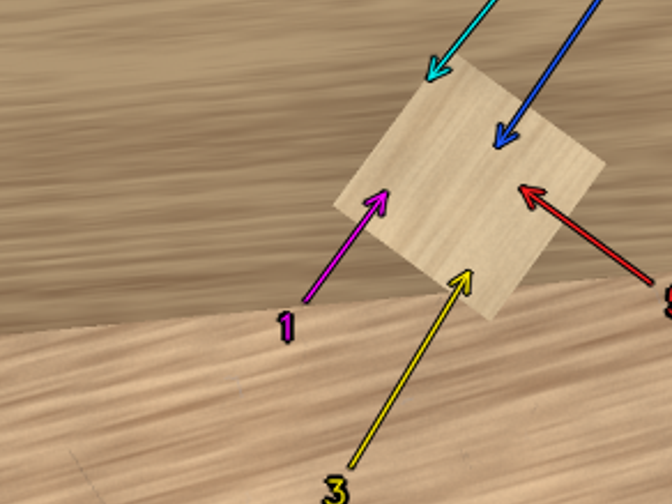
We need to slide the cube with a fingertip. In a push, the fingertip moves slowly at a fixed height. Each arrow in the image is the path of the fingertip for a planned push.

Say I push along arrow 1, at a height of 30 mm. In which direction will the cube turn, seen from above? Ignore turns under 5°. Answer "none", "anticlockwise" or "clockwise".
clockwise
